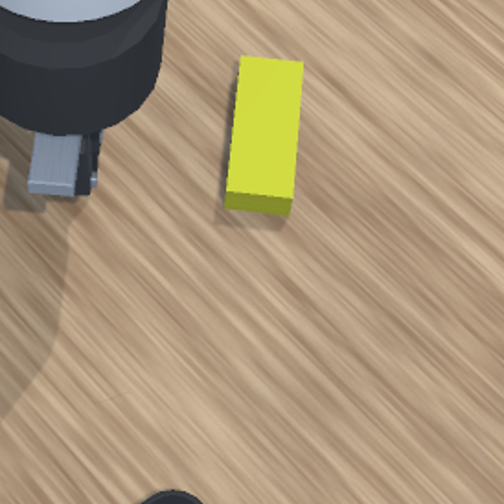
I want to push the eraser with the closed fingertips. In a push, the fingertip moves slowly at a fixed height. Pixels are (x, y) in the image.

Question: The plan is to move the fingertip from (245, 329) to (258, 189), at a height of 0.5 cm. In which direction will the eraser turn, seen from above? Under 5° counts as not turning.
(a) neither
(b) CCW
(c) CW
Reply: a
